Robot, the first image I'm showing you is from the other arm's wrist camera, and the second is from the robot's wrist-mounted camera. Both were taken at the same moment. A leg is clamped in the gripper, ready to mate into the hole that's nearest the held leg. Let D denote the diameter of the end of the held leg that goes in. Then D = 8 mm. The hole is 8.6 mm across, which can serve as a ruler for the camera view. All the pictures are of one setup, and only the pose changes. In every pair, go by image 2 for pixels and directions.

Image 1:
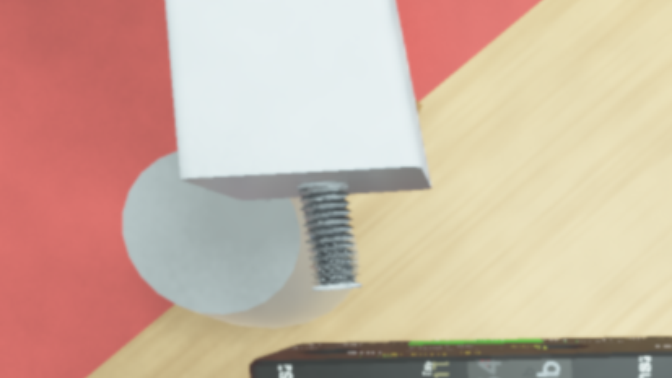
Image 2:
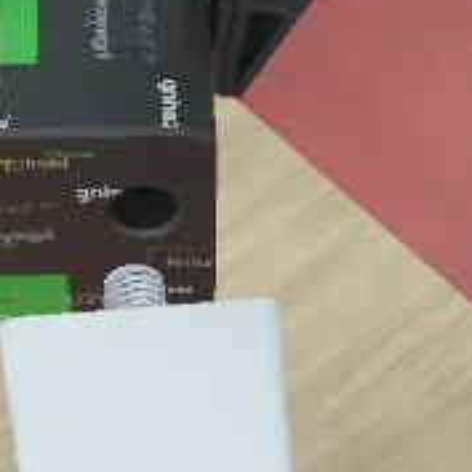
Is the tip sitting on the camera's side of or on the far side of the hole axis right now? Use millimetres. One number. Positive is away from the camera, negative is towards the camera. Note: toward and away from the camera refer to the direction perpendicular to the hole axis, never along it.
1.8
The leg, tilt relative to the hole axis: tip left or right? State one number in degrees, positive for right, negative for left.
-4
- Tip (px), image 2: (133, 282)

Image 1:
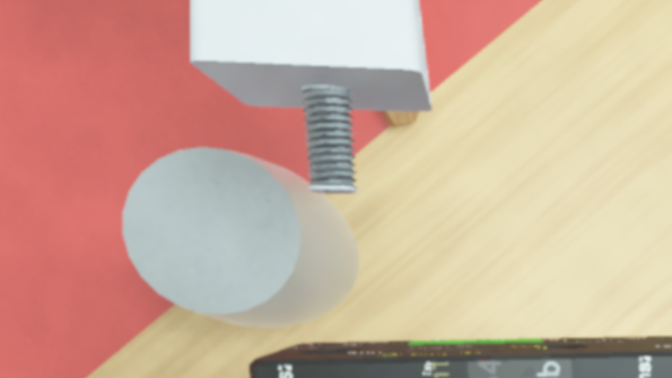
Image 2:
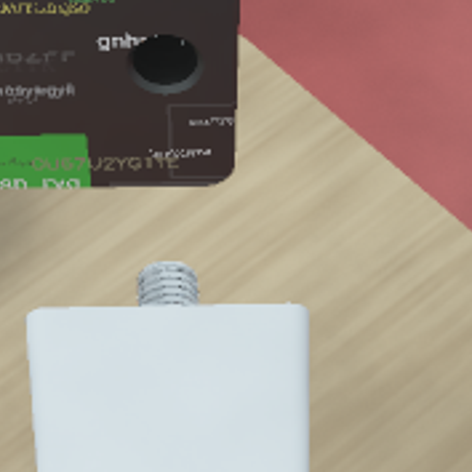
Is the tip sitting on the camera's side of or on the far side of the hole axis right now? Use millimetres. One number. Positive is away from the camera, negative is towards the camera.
10.6
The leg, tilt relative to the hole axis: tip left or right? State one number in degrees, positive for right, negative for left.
0
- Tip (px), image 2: (167, 278)

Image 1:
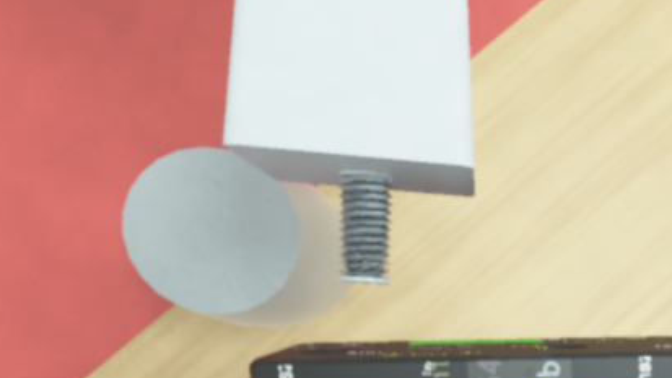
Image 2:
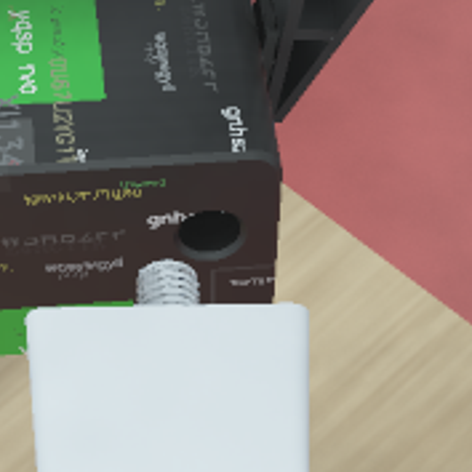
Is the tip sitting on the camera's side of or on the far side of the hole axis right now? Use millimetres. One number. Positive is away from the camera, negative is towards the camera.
-5.6
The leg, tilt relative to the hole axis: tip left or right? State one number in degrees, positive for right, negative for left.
4
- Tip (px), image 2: (167, 278)

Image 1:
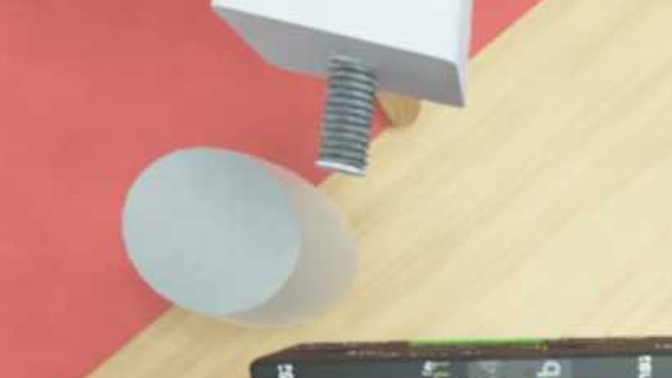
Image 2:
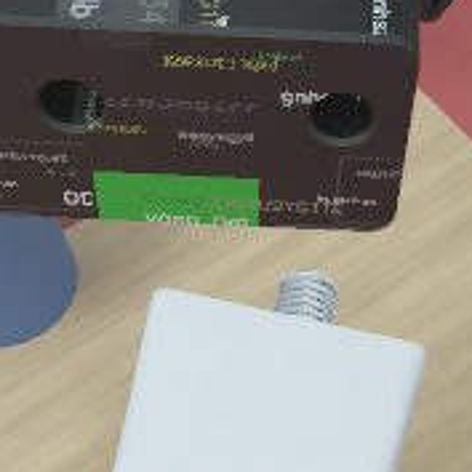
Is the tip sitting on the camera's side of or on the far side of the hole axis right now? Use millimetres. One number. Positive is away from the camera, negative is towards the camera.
0.3
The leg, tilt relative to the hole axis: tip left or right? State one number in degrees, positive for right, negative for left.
11
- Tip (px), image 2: (310, 288)

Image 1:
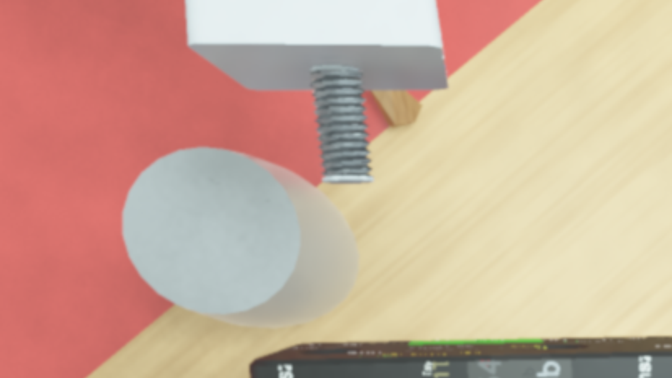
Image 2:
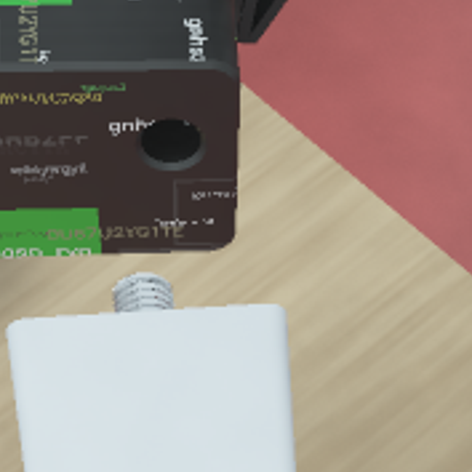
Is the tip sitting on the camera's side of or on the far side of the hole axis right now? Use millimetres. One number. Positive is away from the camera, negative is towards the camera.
-1.6
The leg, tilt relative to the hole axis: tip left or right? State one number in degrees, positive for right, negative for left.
-2
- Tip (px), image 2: (142, 291)
